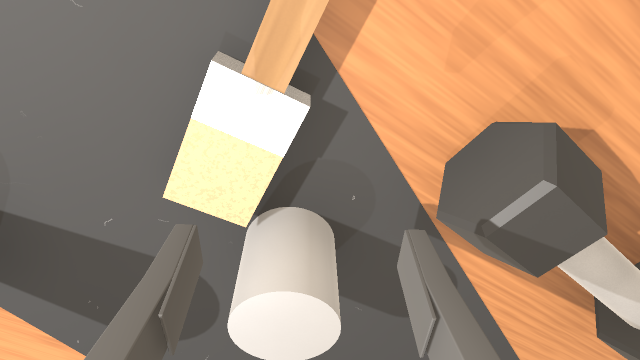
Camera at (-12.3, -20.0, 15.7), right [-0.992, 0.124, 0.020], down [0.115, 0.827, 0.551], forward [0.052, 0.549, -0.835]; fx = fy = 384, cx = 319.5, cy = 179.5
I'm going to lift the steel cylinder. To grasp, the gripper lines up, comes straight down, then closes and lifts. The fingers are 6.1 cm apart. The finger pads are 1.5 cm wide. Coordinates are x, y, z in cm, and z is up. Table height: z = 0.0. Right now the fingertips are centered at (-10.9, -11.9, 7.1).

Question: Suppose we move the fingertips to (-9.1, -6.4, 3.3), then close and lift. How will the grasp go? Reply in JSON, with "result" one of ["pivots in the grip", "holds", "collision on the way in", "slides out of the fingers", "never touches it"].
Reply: {"result": "holds"}

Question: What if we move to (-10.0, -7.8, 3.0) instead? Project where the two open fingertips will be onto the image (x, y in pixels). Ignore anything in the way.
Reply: (229, 251) and (364, 253)

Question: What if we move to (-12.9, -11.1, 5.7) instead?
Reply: (273, 228) and (450, 232)

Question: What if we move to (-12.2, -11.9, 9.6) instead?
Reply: (226, 308) and (470, 312)

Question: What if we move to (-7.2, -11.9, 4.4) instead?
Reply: (119, 204) and (286, 208)

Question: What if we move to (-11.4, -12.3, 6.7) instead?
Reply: (216, 223) and (415, 228)

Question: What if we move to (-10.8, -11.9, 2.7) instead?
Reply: (225, 168) and (377, 172)

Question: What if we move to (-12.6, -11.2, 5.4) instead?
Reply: (265, 222) and (438, 226)

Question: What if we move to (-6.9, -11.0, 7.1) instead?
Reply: (87, 277) and (278, 281)
